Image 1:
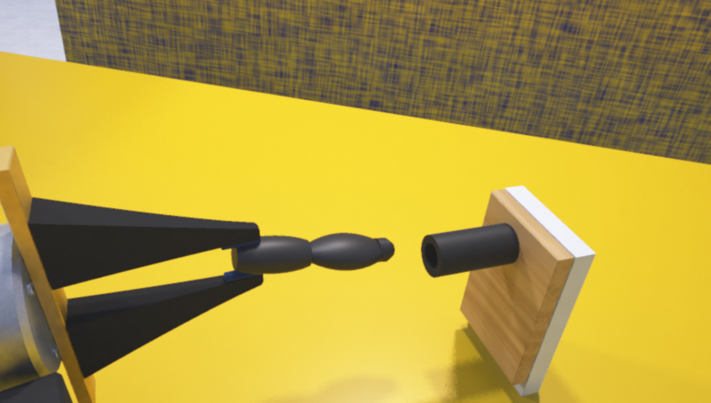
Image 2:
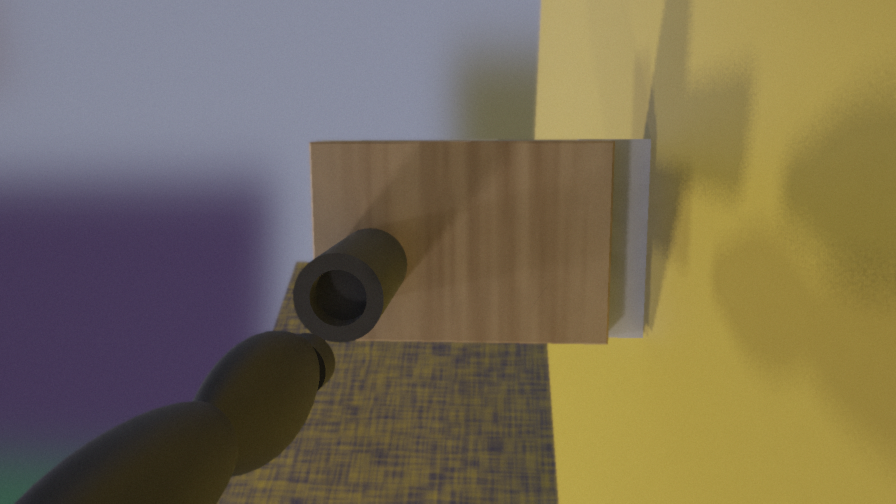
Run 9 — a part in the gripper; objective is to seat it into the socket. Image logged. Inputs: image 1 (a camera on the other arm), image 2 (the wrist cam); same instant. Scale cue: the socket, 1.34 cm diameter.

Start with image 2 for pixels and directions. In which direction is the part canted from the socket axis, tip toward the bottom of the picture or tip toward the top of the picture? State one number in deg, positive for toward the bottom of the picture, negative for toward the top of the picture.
0
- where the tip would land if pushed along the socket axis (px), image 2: (333, 332)
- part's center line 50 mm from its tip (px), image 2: (176, 464)
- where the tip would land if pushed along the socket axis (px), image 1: (424, 244)
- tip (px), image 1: (391, 249)

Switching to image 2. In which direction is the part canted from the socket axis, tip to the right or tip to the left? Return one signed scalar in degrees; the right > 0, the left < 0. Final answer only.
8
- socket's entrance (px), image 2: (338, 298)
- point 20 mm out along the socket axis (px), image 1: (393, 262)
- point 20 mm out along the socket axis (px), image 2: (316, 320)

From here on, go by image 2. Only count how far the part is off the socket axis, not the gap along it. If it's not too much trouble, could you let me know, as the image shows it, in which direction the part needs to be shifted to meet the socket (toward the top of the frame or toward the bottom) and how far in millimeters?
Toward the top of the frame, 8.1 mm

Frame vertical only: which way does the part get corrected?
Toward the top
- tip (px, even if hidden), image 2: (314, 355)
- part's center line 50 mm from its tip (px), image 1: (293, 253)
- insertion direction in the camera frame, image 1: [0.94, -0.12, 0.33]
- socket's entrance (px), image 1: (430, 256)
